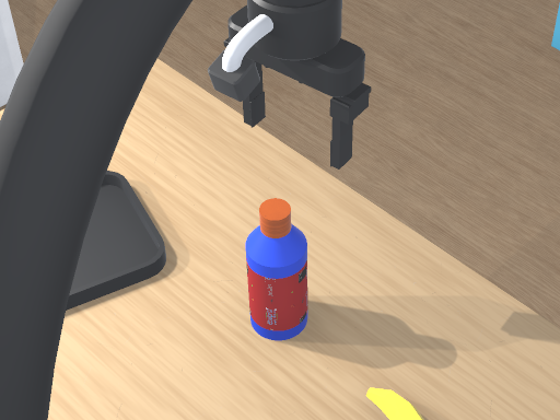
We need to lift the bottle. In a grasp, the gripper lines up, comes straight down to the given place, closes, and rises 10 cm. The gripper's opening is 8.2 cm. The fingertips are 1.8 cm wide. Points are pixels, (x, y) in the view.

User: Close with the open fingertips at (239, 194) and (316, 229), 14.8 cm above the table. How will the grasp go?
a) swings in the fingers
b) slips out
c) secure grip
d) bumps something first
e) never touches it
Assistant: c
